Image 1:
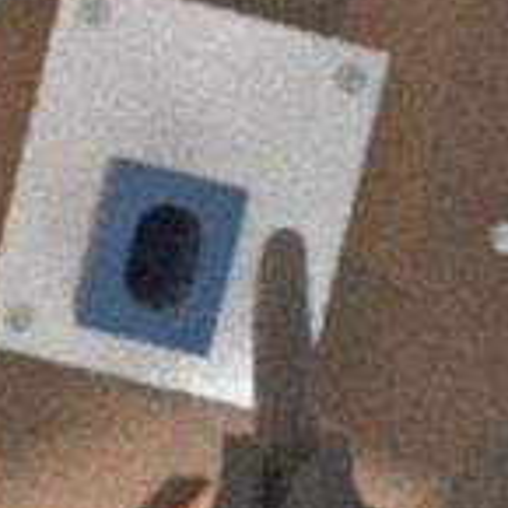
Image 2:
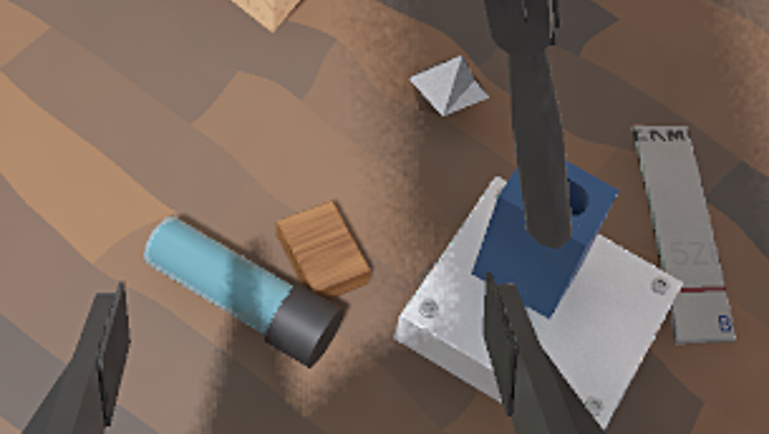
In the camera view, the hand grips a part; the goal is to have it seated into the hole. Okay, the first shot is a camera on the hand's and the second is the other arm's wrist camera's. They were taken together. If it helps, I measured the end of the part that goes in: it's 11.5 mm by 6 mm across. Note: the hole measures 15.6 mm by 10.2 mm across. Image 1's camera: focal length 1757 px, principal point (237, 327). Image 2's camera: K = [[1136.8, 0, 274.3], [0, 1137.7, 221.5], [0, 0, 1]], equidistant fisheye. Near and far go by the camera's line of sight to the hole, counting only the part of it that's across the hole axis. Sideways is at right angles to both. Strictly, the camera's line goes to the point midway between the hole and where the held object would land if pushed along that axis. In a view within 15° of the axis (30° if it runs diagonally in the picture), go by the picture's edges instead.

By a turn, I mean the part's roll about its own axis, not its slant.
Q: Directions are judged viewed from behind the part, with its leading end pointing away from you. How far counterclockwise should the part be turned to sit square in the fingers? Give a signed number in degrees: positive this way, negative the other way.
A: 16
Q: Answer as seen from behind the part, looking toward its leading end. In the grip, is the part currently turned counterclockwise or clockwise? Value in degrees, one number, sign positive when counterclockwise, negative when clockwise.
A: -16
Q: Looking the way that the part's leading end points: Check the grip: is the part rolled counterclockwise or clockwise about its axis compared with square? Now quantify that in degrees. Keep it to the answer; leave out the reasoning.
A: 16° clockwise
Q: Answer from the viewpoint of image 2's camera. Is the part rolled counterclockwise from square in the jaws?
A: no
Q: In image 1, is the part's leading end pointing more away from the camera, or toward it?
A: away
